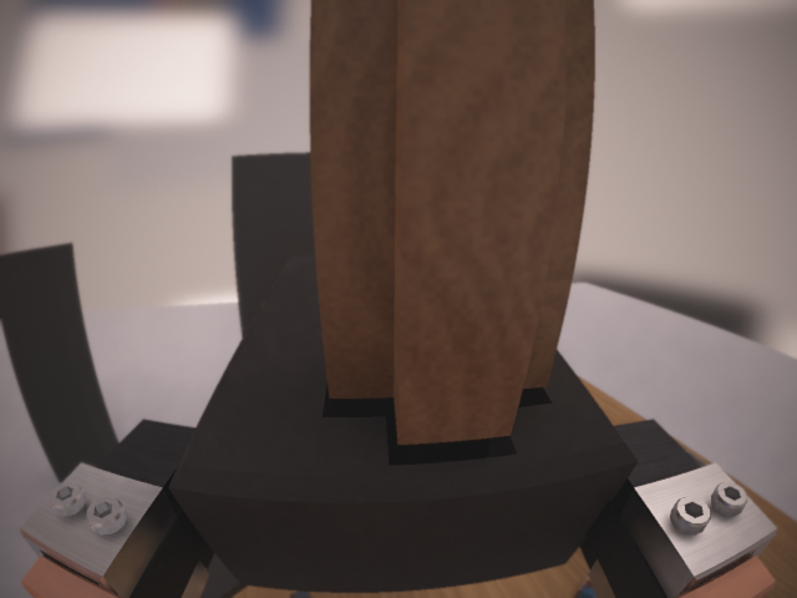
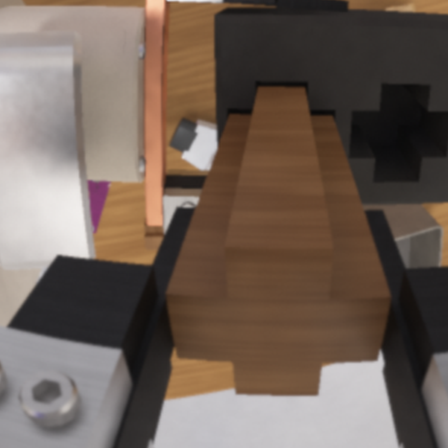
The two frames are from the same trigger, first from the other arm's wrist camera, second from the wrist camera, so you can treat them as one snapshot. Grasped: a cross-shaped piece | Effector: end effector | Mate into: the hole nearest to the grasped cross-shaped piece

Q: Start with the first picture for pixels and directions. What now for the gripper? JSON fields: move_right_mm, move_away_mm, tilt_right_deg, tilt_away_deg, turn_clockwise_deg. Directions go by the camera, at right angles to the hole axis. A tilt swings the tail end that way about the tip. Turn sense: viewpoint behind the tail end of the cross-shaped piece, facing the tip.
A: {"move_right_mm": 0.0, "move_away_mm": 0.0, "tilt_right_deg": 0, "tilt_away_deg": 0, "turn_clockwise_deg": 0}
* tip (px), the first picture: (436, 366)
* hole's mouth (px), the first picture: (435, 379)
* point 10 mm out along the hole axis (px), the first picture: (439, 319)
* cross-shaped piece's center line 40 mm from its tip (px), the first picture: (451, 61)
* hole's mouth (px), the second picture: (280, 133)
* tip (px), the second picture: (280, 136)
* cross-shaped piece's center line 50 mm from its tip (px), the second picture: (279, 231)
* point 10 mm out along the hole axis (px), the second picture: (280, 146)
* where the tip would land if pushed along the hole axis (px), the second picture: (280, 133)
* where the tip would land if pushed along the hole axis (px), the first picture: (435, 379)
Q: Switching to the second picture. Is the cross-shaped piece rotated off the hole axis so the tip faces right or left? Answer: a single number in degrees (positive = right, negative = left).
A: 0
